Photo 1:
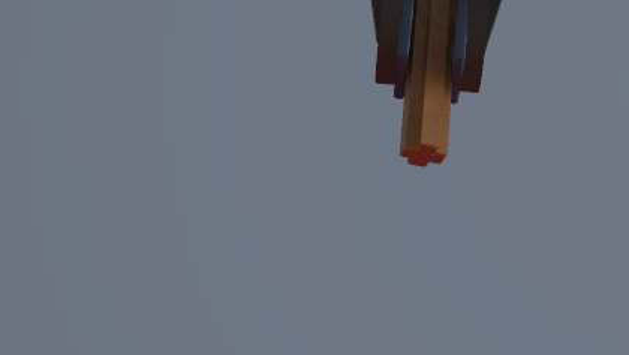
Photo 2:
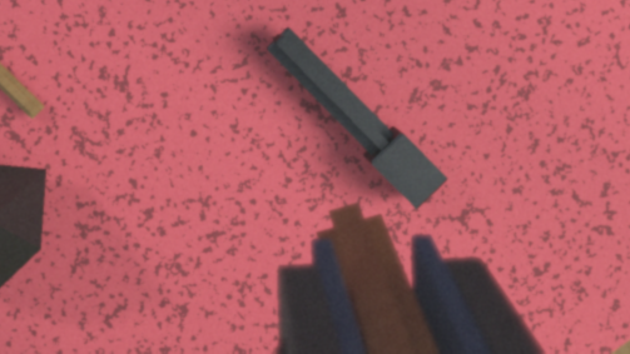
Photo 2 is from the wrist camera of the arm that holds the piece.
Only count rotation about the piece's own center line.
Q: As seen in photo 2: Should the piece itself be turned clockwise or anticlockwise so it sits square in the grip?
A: clockwise
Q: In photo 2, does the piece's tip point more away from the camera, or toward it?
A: away
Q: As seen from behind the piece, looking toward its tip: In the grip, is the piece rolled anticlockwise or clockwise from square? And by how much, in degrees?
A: 15° anticlockwise
